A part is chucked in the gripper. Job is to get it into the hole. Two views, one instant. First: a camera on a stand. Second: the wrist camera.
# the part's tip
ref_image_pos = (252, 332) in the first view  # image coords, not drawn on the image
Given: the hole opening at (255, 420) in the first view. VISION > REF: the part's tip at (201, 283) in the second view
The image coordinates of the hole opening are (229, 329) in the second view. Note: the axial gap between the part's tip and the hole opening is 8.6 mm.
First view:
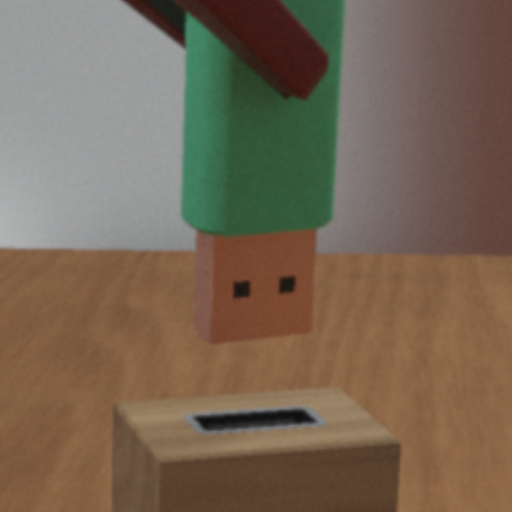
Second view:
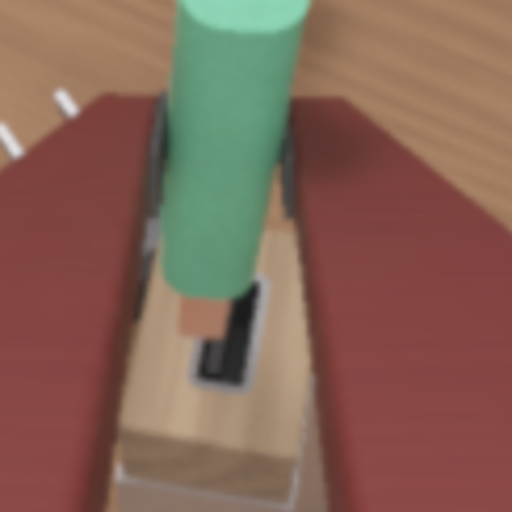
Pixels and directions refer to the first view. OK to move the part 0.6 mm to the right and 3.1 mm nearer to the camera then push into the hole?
No. Tilt the part's tail end 2° further from the camera, pivoting on its leading end. Roll it 9° clockwise, as seen from its tail end. Then make that move, and slide it straight in.
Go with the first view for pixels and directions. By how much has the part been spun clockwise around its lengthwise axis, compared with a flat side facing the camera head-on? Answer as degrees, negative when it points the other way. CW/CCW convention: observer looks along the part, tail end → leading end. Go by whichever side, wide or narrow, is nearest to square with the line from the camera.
-28
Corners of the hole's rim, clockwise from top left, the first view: (191, 416), (303, 408), (319, 423), (205, 431)
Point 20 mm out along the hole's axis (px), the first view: (261, 234)
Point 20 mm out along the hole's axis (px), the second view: (237, 236)
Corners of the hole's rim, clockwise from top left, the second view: (215, 274), (261, 281), (243, 387), (194, 379)
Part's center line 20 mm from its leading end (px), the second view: (214, 181)
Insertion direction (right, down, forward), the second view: [-0.06, 0.65, 0.76]
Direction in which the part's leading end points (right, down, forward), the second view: [-0.09, 0.64, 0.76]
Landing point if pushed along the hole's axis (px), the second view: (199, 321)
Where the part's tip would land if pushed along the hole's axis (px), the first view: (249, 410)
